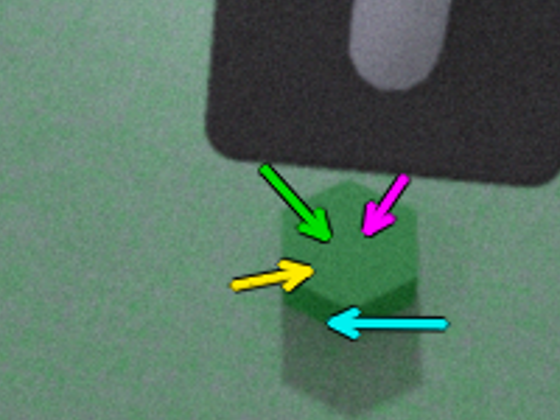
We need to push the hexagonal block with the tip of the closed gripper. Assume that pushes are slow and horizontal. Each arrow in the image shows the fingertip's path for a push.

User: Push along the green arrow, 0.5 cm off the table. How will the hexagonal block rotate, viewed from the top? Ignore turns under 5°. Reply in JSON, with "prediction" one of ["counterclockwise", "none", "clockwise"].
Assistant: {"prediction": "none"}
